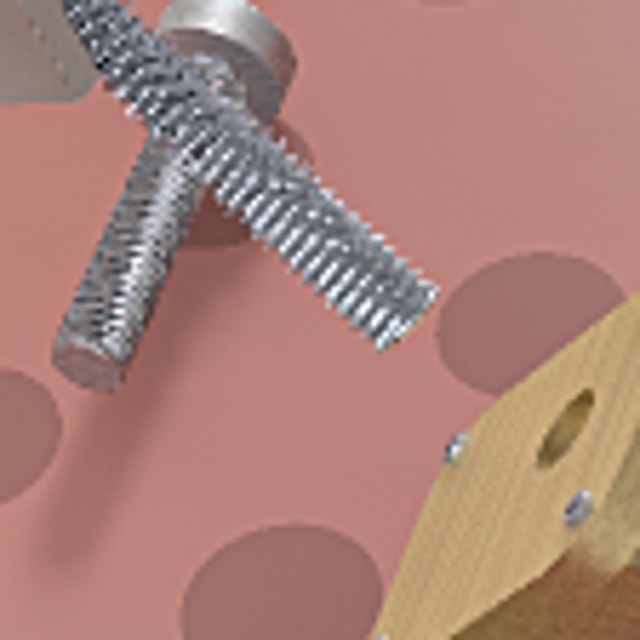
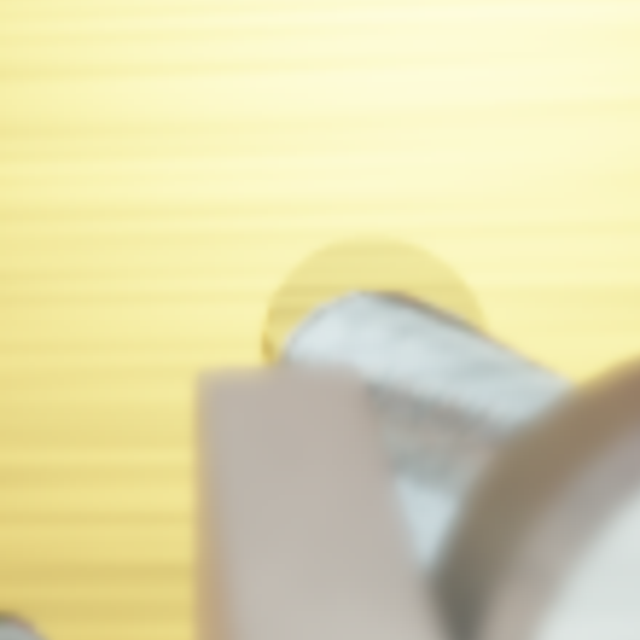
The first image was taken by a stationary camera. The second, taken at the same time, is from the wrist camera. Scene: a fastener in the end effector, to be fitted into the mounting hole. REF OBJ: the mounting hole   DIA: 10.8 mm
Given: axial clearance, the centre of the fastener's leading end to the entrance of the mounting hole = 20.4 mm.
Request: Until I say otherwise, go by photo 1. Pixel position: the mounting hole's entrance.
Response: x=564, y=430

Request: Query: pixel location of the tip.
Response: x=410, y=323

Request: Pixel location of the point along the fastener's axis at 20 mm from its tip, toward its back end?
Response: x=269, y=190

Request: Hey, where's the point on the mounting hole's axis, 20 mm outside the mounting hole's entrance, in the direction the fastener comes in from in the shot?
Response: x=412, y=329

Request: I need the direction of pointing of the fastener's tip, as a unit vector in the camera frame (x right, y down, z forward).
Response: [0.69, 0.65, 0.34]

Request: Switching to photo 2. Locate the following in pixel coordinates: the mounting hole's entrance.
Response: x=377, y=352

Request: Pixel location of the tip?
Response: x=383, y=410

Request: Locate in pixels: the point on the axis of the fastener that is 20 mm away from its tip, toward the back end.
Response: x=494, y=498

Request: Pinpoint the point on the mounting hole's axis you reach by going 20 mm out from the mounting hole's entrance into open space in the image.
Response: x=368, y=412

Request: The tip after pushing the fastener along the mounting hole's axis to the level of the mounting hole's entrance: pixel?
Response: x=390, y=350

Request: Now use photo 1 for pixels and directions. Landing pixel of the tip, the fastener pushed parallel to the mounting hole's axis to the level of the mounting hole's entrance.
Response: x=566, y=426

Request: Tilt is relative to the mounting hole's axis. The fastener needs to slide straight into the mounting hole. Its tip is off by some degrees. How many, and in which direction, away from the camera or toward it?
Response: 6.5 degrees, toward the camera.

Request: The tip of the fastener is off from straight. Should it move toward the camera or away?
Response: away

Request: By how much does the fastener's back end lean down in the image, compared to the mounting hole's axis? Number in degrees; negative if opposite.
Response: -10.0

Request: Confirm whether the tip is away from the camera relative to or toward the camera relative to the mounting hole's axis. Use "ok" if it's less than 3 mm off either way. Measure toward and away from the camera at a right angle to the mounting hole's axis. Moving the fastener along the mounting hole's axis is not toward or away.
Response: ok
